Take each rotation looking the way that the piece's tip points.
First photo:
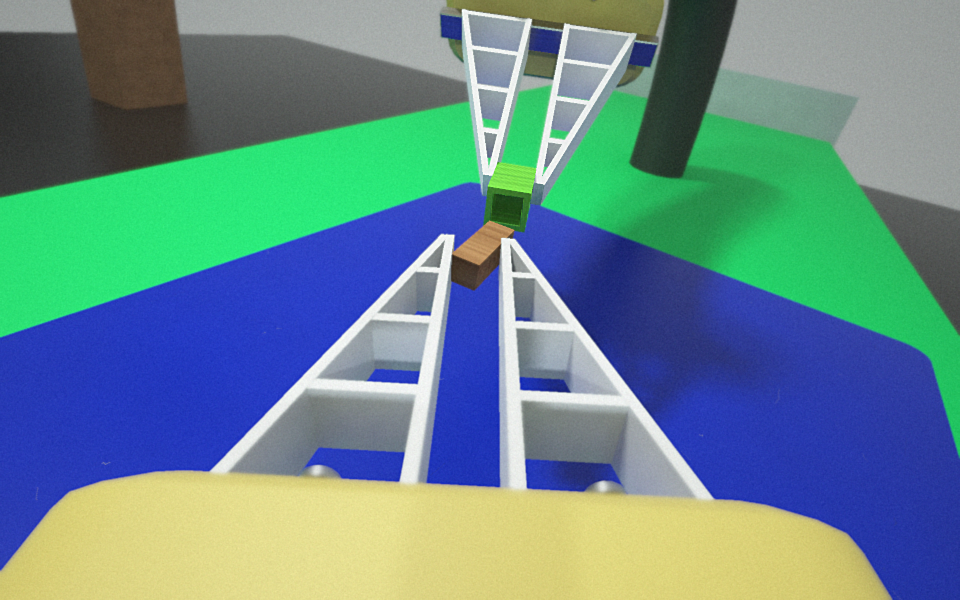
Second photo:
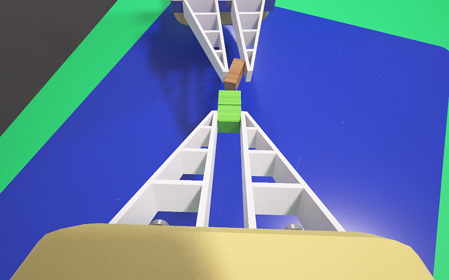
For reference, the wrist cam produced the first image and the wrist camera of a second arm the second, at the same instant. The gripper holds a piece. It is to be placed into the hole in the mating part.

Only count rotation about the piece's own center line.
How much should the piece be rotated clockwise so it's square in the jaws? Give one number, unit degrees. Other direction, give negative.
-7
